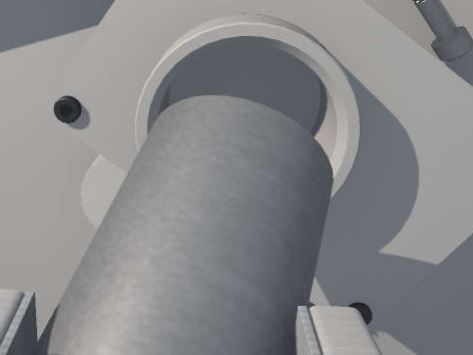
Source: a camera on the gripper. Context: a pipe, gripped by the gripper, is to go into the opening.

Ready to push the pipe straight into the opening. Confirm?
Not yet. Swing the pipe's back end 17° to the right and 27° nearer to the camera, pivoting on its leading end. Then guide it straight in.

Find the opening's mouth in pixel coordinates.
(245, 135)

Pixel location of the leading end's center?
(237, 164)

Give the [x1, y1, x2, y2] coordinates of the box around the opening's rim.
[155, 45, 338, 216]

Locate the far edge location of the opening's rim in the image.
(248, 216)

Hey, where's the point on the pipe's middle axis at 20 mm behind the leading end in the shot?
(204, 255)

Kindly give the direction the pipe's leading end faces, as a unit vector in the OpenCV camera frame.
[0.34, -0.68, 0.64]

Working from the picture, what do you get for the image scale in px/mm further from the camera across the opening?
4.2

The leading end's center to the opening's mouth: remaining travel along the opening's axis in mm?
19.9 mm

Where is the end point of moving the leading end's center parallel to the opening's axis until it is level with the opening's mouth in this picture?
(237, 129)
